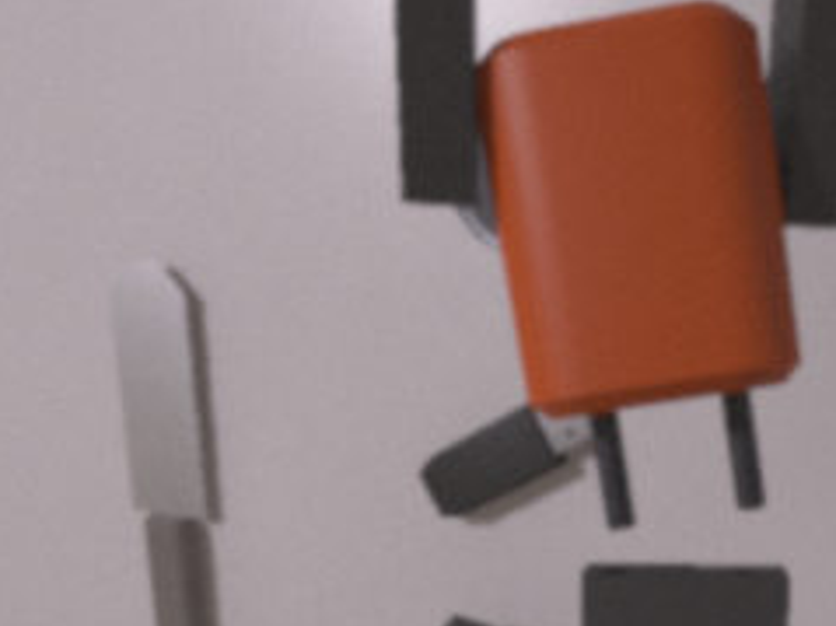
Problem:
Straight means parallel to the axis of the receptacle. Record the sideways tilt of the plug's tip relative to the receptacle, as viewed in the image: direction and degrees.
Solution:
Right, 9°

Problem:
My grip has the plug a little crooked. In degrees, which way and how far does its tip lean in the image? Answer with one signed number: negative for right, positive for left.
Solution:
-9°

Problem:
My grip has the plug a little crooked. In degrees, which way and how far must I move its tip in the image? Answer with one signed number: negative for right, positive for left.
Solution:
9°
